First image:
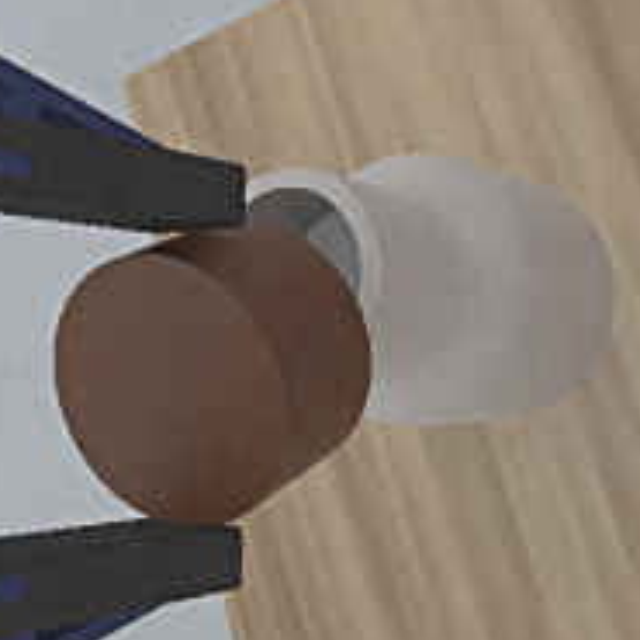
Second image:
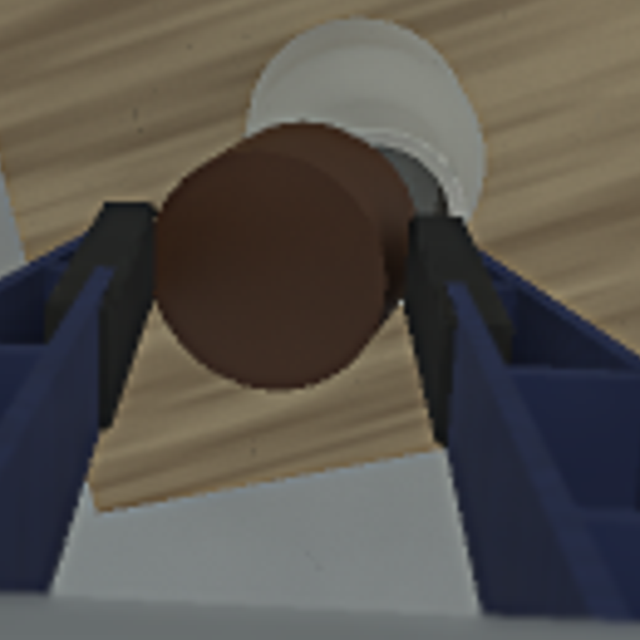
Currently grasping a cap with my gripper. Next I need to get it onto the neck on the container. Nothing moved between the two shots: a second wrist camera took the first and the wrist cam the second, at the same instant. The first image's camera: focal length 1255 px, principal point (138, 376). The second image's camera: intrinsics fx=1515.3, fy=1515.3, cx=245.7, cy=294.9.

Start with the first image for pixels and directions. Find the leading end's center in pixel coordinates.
(255, 346)
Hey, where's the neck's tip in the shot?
(283, 275)
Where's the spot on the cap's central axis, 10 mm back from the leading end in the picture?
(205, 372)
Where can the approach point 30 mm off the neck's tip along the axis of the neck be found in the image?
(114, 255)
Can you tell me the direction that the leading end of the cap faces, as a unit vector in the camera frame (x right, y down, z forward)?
[0.60, -0.29, 0.75]
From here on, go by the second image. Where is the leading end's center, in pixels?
(308, 234)
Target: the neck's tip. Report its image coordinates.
(372, 221)
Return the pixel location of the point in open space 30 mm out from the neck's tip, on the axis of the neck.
(383, 294)
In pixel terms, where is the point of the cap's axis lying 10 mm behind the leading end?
(284, 255)
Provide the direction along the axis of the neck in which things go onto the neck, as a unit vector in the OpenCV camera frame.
[0.04, -0.31, 0.95]
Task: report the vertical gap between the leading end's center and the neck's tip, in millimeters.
6
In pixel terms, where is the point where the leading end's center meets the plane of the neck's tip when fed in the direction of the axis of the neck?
(308, 221)
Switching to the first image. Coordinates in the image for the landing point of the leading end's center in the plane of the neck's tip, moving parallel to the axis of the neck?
(285, 347)
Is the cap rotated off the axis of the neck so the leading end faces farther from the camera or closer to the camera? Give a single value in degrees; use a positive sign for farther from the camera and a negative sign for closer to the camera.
2
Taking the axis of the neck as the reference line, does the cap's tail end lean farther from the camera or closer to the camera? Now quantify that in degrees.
2° closer
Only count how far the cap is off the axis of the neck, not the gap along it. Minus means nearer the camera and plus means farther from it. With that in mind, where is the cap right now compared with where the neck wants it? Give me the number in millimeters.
-1 mm
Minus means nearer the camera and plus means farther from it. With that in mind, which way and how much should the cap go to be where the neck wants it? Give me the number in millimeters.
+1 mm
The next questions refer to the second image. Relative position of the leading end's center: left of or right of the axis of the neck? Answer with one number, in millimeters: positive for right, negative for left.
-8
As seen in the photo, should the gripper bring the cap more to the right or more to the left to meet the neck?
It should bring it more to the right.
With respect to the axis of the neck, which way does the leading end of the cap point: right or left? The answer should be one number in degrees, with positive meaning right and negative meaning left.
17
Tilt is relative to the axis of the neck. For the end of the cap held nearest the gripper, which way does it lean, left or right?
left
